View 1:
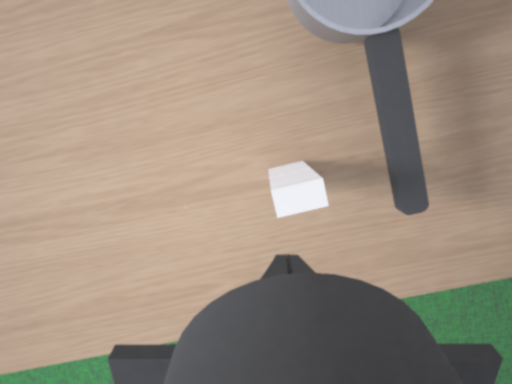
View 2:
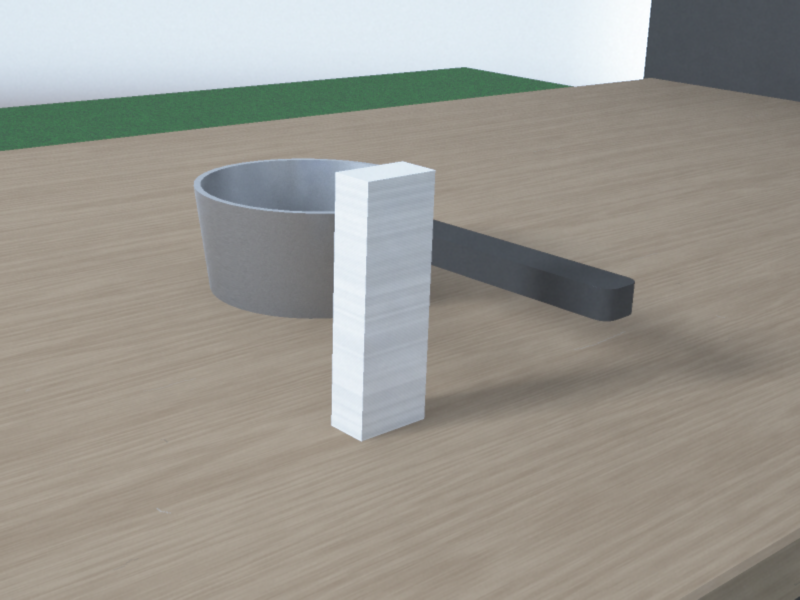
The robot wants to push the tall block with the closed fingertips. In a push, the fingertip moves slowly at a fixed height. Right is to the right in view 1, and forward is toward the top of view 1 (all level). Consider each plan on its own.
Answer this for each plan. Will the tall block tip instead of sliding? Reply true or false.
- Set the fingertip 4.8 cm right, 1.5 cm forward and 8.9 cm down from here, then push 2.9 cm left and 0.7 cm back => true
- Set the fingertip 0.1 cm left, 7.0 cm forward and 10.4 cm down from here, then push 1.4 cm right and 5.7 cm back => true
